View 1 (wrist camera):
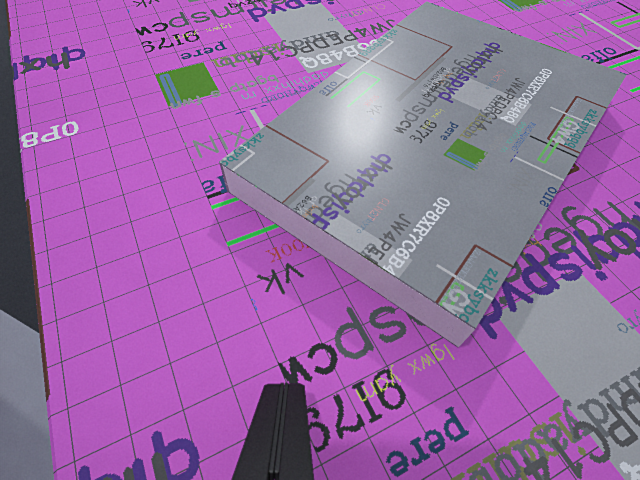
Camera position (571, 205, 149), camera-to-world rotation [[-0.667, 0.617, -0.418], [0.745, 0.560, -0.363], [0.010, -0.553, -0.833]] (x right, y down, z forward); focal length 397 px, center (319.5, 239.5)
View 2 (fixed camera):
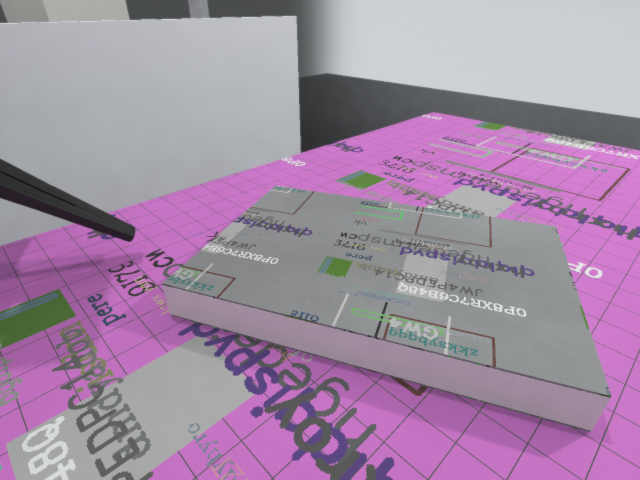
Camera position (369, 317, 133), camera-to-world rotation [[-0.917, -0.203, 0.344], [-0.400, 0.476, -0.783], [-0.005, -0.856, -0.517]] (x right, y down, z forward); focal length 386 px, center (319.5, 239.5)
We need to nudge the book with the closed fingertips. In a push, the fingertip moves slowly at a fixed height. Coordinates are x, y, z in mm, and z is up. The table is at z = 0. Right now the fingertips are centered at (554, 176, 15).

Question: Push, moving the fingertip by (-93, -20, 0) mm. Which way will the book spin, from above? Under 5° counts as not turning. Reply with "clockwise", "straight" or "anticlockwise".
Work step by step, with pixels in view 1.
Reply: The push goes from (284, 388) to (401, 193).
In view 1, it goes mostly up.
The center of mass is at (438, 129). Projected to the push's height, it's at (440, 122).
The push's line passes through the center of mass.
Pushing up, through the center of mass, slides it with almost no turn.
Answer: straight

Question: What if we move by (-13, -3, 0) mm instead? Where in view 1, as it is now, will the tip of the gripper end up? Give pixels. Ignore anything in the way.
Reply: (305, 353)

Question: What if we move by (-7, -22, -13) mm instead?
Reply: (257, 342)

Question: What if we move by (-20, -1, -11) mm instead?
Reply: (323, 351)

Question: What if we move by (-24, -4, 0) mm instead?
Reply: (324, 326)

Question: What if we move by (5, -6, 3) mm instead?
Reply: (259, 383)
